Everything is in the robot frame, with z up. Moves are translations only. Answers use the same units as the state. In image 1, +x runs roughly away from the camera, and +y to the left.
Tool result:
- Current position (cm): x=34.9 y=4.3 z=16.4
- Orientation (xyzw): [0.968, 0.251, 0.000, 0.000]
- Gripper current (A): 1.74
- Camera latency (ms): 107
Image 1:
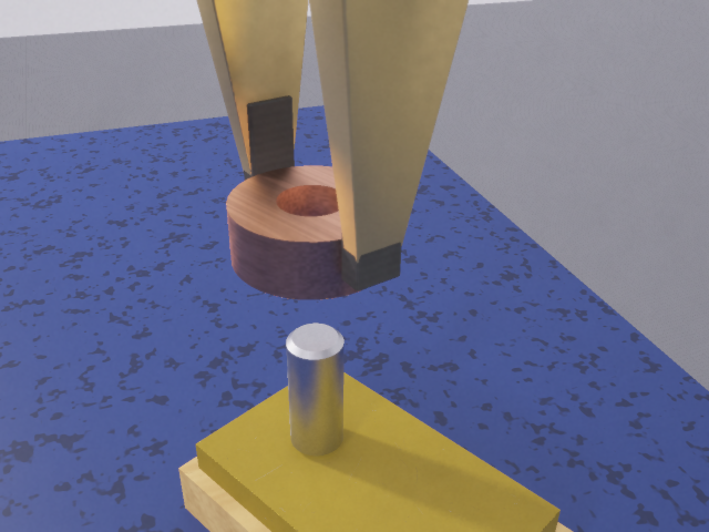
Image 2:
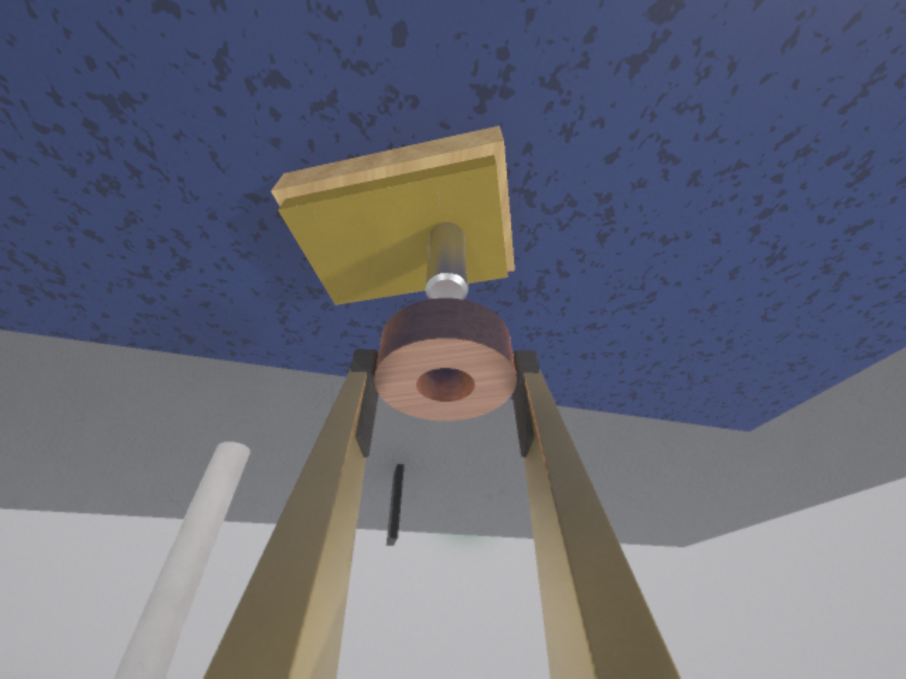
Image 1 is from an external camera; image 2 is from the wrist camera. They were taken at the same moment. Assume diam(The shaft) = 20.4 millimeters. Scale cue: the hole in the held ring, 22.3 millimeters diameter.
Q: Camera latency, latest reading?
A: 107 ms

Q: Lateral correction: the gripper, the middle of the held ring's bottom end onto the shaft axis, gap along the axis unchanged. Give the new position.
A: x=34.9 y=4.3 z=16.4

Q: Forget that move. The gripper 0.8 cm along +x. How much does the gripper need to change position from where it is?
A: x=0.8 y=0.0 z=0.0
